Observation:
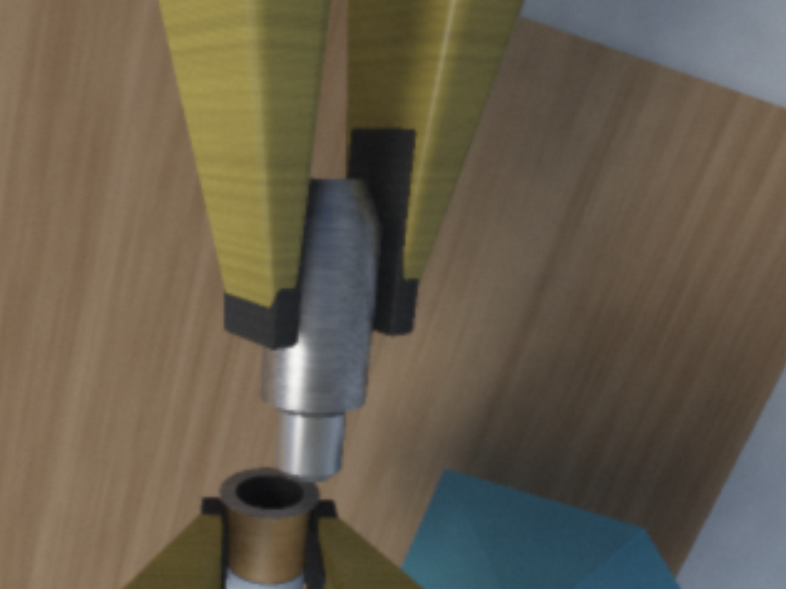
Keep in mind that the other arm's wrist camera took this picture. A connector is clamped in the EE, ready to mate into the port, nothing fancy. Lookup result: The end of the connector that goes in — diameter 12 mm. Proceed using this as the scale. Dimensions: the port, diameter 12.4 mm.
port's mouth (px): (269, 492)
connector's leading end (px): (307, 474)
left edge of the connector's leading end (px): (284, 473)
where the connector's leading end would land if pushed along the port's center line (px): (306, 487)
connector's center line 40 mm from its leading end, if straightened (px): (324, 249)
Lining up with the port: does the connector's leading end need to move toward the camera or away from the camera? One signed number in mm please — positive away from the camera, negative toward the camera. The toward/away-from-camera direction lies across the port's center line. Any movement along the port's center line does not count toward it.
-2.5
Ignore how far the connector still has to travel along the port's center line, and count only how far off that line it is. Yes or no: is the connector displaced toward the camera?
No
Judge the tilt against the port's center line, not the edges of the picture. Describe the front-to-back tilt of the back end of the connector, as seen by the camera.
Leaning away from the camera
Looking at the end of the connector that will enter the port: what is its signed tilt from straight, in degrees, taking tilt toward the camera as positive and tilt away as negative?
10°
